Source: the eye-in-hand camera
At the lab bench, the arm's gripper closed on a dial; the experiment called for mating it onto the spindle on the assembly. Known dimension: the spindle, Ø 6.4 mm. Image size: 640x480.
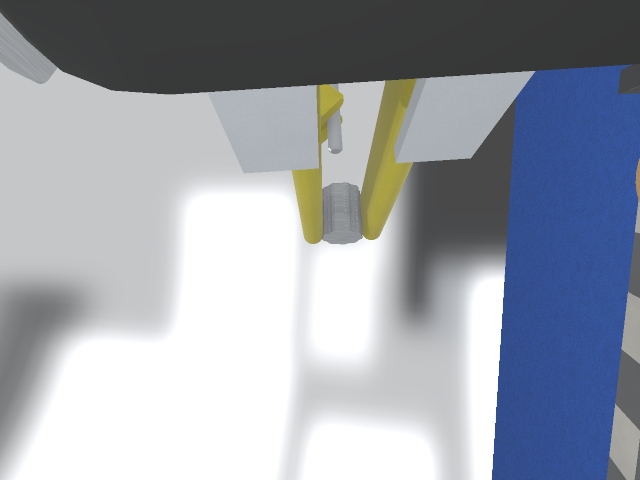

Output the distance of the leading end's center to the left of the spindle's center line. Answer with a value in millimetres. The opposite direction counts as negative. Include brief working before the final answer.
Leading end at (340, 191), spindle at (335, 151)
Gap along the axis ≈ 15.8 mm
Pushed straight on, it lands at (338, 159)
Its miss has a component of 2.3 px to the right
Scale that way ≈ 2.24 px/mm
Offset = 2.3 / 2.24 = 1.0 mm
Answer: -1.0
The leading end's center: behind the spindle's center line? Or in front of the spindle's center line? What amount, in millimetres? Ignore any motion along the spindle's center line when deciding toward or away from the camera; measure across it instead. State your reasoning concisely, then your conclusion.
Leading end at (340, 191), spindle at (335, 151)
Gap along the axis ≈ 15.8 mm
Pushed straight on, it lands at (338, 159)
Its miss has a component of 8.2 px away from the viewer
Scale that way ≈ 1.14 px/mm
Offset = 8.2 / 1.14 = 7.2 mm
Answer: 7.2 mm behind
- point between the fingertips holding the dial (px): (341, 220)
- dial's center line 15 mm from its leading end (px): (341, 222)
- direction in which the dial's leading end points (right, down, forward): [-0.02, -0.94, 0.34]
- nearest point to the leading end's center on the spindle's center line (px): (337, 184)
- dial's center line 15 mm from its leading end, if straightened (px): (342, 222)
